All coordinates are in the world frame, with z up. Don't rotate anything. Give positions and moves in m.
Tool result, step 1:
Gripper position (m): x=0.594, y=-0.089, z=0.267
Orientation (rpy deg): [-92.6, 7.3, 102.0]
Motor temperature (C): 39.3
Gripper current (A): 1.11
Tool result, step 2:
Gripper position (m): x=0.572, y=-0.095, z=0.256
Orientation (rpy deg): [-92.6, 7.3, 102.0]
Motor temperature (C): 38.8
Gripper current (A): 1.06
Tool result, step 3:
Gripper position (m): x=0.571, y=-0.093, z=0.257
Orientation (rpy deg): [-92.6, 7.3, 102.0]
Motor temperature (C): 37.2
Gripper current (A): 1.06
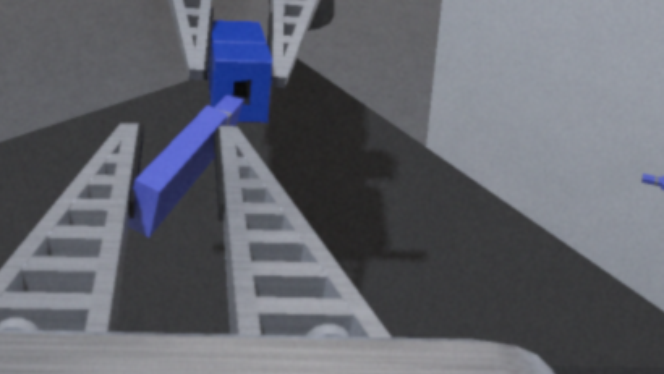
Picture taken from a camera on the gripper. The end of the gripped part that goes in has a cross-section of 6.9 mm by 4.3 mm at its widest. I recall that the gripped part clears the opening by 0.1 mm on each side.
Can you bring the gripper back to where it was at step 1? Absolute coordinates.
x=0.594, y=-0.089, z=0.267
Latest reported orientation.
[-92.6, 7.3, 102.0]
